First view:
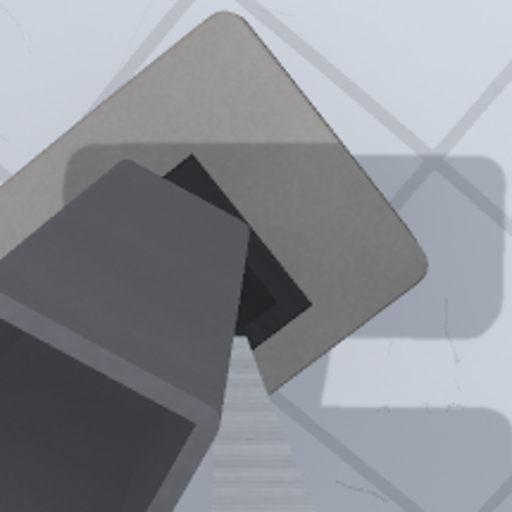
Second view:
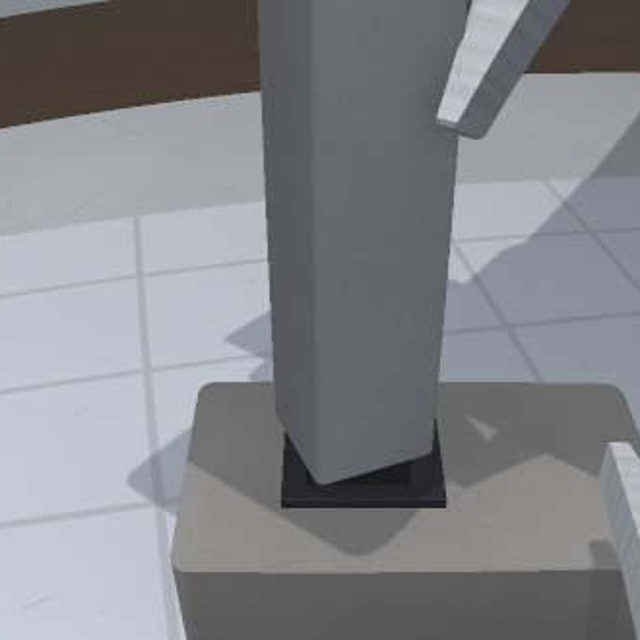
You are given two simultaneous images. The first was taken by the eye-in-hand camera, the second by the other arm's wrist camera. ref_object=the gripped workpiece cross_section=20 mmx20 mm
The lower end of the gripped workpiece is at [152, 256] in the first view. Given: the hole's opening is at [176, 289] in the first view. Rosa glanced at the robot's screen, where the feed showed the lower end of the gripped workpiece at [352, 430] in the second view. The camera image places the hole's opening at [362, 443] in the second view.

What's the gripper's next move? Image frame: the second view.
Twist the gripped workpiece 23 degrees clockwise, as seen from its tail end. Move the gripped workpiece 2 mm right and 7 mm away from the camera. Then slide it straight in.
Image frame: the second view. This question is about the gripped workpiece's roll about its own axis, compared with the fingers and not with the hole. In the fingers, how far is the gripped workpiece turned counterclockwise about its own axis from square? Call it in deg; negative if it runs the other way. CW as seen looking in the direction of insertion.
-29
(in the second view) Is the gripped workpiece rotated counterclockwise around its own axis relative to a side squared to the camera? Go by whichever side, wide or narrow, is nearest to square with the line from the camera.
Yes
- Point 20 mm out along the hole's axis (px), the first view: [164, 319]
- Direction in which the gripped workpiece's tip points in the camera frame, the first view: [0.03, -0.25, 0.97]
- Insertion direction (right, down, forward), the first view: [0.03, -0.25, 0.97]
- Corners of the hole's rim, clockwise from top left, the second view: [304, 406], [416, 406], [424, 484], [302, 484]
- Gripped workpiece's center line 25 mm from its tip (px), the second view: [354, 299]
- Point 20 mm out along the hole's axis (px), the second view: [364, 350]
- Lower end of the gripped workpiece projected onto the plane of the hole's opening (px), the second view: [351, 469]
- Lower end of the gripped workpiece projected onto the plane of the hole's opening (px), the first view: [158, 245]
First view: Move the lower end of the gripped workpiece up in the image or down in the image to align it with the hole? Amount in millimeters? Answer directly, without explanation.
6 mm down
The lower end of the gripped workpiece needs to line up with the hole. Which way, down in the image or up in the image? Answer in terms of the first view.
Down
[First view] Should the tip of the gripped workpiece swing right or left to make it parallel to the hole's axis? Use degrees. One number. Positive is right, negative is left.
0
